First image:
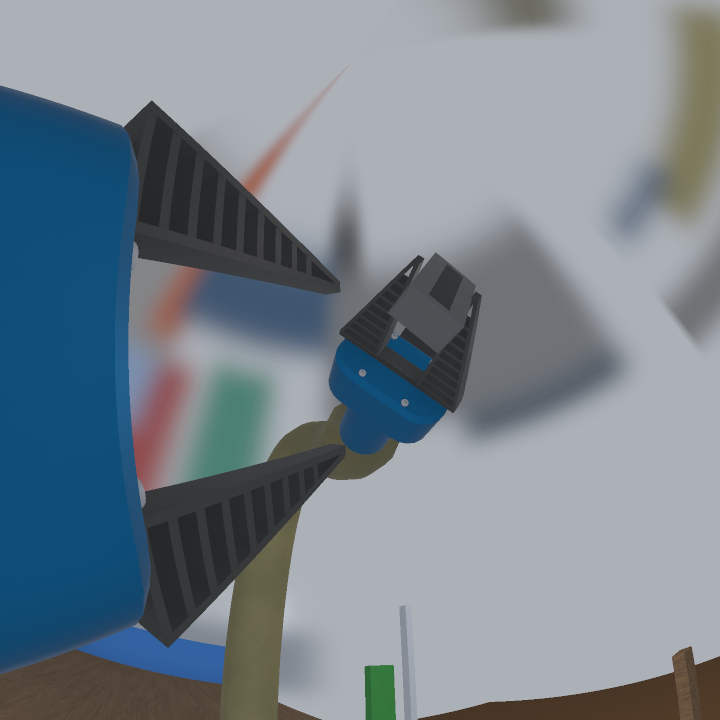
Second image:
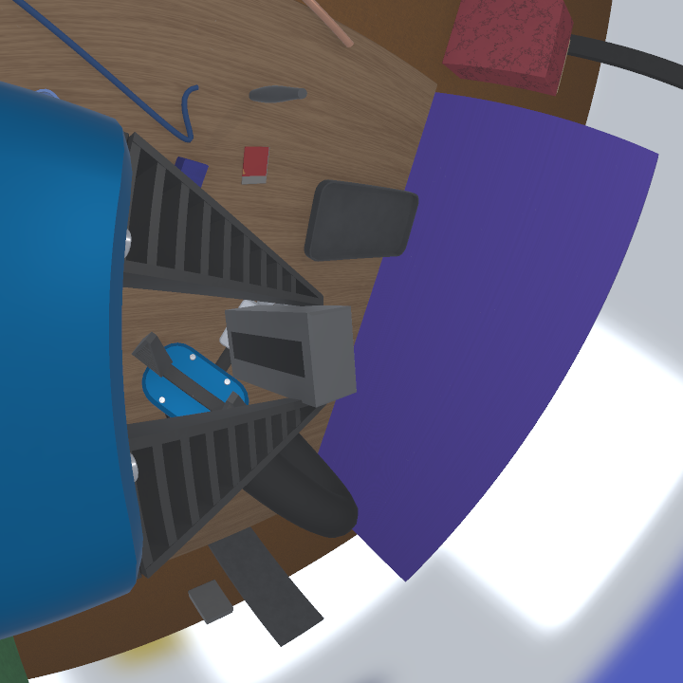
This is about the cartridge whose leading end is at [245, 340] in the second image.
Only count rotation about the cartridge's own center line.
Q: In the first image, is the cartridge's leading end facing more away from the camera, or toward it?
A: Toward
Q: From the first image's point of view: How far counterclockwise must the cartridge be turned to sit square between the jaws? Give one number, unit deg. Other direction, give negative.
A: 10
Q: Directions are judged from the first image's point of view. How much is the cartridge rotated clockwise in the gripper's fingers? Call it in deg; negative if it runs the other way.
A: 10
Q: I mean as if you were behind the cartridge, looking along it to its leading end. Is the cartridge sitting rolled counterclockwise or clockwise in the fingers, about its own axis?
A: Counterclockwise
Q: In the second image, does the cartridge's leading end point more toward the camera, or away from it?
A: Away
